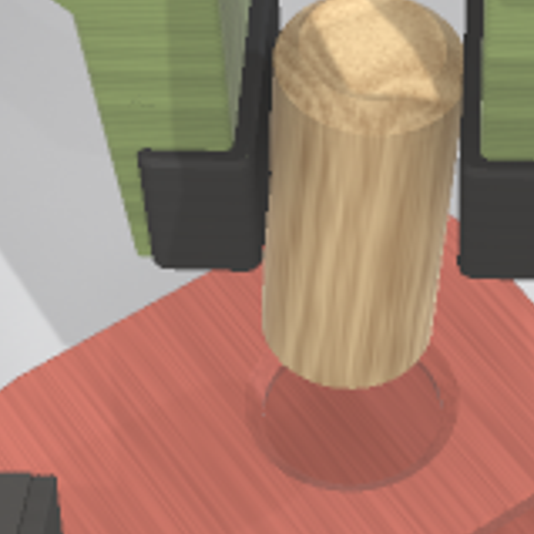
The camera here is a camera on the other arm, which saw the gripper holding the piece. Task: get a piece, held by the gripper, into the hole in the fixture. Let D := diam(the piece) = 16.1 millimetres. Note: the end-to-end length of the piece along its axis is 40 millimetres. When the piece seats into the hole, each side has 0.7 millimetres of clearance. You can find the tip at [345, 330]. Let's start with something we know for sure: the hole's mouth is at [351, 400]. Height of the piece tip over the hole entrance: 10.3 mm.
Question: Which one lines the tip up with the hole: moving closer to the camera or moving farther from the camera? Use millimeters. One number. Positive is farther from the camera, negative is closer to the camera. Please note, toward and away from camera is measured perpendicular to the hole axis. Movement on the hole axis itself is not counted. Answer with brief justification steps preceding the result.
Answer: Tip at [345, 330], hole at [351, 400]
Gap along the axis ≈ 10.3 mm
Pushed straight in, it lands at [348, 391]
Its miss has a component of 8.8 px farther from the camera
Scale that way ≈ 8.48 px/mm
Offset = 8.8 / 8.48 = 1.0 mm
Final answer: -1.0
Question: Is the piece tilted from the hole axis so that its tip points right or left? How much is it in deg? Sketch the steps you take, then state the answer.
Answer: Tip at [345, 330]
30 mm back along its center line: [365, 122]
If it were straight, that would be at [336, 126]
The difference has a component of 29.8 px right
At about 11.78 px/mm, that's 29.8 / 11.78 = 2.5 mm
Its rear end leans asin(2.5 / 30) = 5° that way, so its tip points left
Final answer: Left, 5°
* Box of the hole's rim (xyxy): [262, 326, 441, 476]
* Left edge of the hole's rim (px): [262, 404]
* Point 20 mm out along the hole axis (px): [346, 278]
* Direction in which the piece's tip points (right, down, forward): [-0.09, 0.61, 0.79]
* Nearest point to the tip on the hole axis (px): [349, 339]
